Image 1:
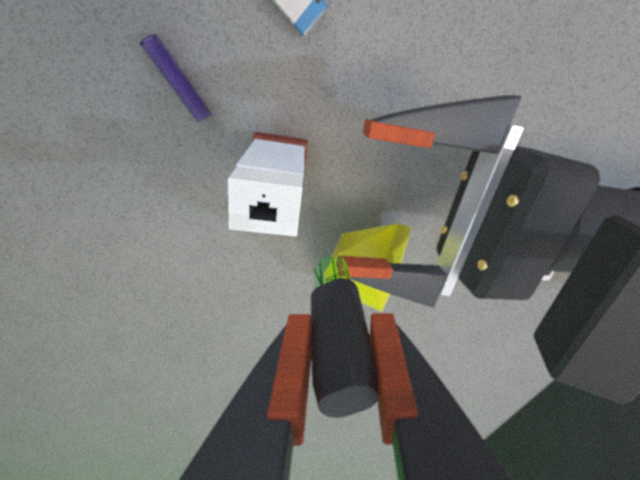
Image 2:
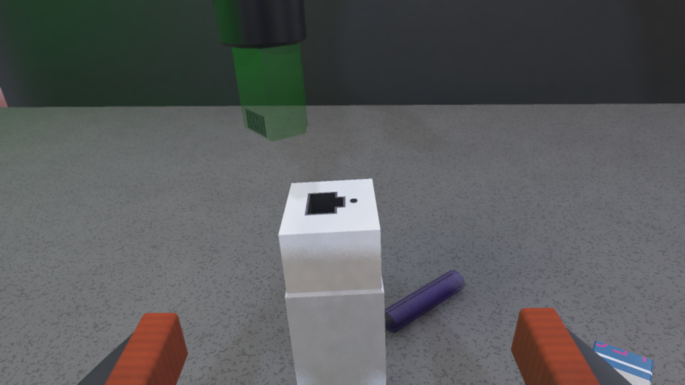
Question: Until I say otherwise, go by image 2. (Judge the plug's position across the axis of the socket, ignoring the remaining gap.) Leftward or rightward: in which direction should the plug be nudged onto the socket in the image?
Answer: Rightward
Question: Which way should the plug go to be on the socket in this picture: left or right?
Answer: right
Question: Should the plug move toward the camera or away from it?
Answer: away
